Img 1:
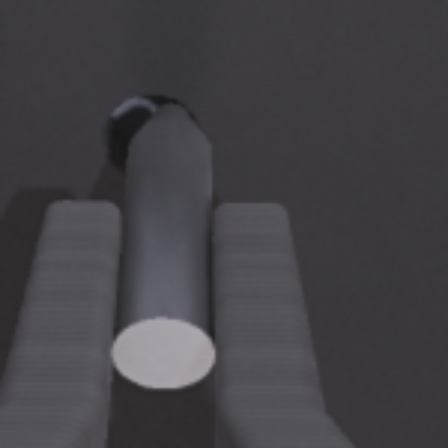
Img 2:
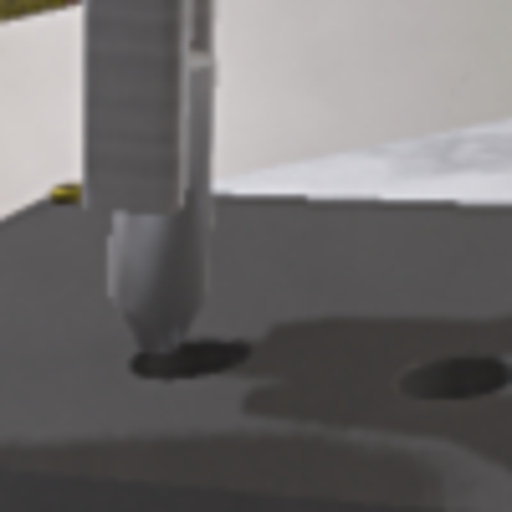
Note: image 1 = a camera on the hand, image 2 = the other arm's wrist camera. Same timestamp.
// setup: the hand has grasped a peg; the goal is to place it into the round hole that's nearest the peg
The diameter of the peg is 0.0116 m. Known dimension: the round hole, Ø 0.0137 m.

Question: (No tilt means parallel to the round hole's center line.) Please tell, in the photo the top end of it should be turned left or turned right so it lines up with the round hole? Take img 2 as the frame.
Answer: left
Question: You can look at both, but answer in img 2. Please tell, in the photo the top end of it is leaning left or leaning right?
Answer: right
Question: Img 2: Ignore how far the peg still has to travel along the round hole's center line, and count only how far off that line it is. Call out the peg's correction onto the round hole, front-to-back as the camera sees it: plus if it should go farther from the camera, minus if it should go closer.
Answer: -3.6 mm
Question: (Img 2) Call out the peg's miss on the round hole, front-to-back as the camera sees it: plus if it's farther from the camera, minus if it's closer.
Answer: +3.6 mm
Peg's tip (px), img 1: (171, 115)
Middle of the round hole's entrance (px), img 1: (151, 138)
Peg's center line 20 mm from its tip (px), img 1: (167, 234)
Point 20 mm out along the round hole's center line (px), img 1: (145, 238)
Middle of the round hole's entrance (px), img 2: (189, 357)
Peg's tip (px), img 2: (158, 347)
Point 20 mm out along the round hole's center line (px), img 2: (166, 196)
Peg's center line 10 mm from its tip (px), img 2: (160, 269)
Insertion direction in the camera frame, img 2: [0.08, 0.95, 0.31]
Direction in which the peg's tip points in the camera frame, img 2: [-0.09, 0.95, 0.30]
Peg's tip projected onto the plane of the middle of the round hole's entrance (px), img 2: (158, 351)
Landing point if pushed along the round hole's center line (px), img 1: (171, 113)
